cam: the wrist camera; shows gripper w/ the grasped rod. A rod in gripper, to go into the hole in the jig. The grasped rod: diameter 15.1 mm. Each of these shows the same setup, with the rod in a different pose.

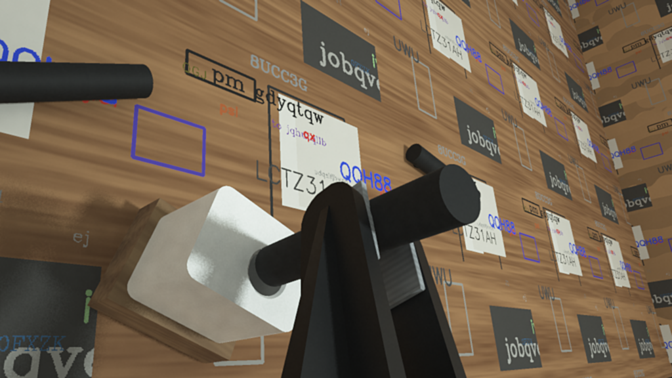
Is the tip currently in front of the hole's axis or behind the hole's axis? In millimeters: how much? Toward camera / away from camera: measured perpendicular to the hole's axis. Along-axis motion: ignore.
1.3 mm behind
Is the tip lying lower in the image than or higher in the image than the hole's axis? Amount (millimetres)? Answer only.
2.0 mm higher
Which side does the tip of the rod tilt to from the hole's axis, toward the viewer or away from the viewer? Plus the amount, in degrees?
8 deg away
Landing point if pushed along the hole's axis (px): (269, 267)

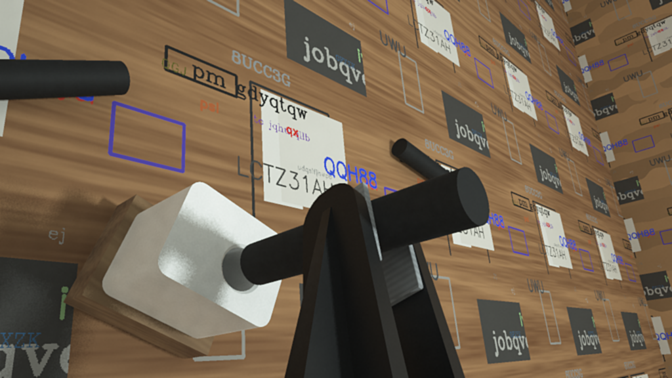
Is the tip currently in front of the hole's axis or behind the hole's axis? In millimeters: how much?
0.0 mm
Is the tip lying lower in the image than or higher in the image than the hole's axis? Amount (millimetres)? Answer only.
0.0 mm
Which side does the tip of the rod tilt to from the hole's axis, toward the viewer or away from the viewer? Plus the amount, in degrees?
0 deg
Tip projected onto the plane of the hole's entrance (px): (242, 268)

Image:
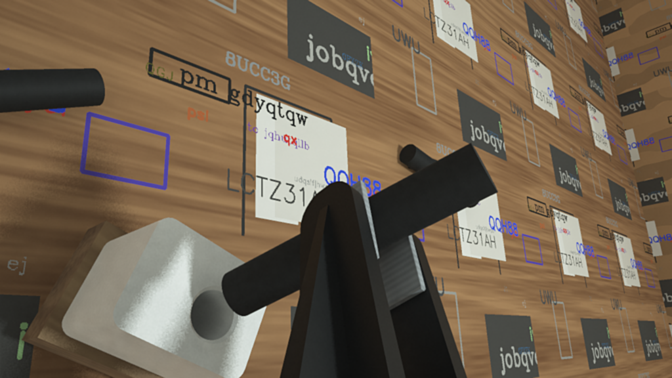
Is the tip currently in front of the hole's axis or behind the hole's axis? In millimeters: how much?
3.0 mm behind
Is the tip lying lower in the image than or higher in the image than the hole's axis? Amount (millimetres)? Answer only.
5.3 mm higher
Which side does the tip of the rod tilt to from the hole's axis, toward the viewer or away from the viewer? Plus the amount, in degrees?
21 deg toward
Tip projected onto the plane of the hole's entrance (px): (220, 296)

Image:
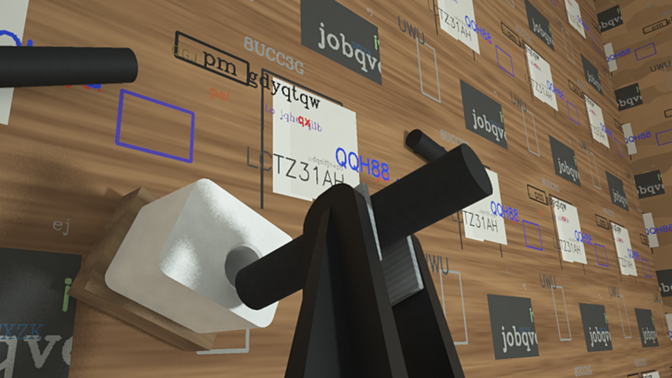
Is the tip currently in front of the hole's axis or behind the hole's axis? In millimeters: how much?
5.0 mm in front
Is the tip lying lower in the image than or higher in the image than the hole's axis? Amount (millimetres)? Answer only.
7.4 mm lower
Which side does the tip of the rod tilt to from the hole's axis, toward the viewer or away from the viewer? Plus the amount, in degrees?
10 deg toward
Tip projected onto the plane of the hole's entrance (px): (238, 291)

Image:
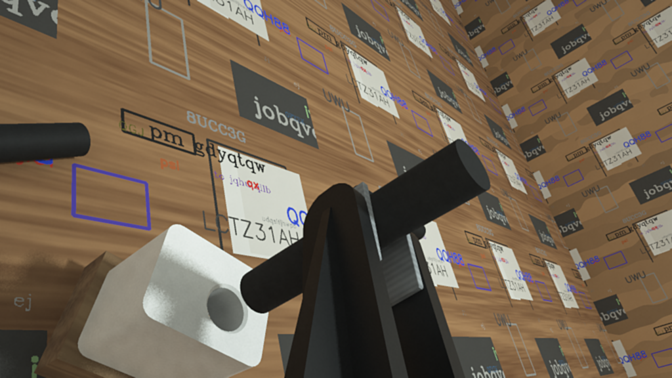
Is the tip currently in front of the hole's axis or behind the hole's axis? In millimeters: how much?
0.0 mm
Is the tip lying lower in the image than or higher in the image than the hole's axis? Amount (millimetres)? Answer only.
0.0 mm
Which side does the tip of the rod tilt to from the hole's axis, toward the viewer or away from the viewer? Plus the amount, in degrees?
0 deg
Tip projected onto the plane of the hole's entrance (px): (227, 308)

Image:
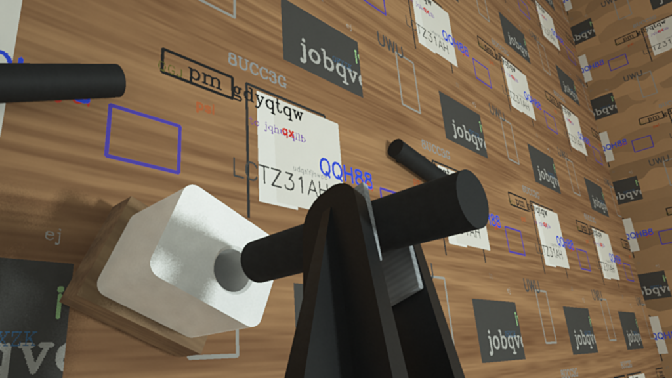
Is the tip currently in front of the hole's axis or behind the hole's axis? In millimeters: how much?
0.3 mm behind
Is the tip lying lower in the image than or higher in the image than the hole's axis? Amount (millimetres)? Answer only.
0.3 mm higher
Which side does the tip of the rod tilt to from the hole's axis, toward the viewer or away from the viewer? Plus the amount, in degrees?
0 deg
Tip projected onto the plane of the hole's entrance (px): (234, 268)

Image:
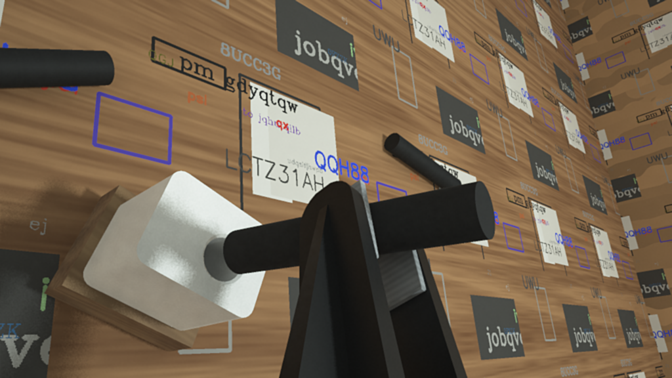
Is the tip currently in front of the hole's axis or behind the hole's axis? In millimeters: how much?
2.0 mm in front
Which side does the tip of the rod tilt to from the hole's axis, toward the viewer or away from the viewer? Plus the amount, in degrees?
8 deg toward
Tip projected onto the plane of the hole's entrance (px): (219, 258)
